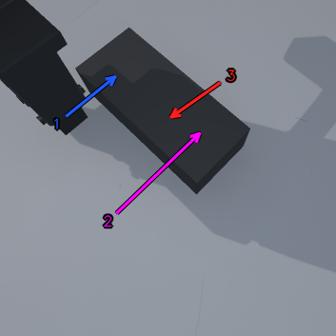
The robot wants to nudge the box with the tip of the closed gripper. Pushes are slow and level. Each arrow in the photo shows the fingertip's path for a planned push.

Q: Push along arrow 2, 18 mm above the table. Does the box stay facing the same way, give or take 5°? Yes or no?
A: No
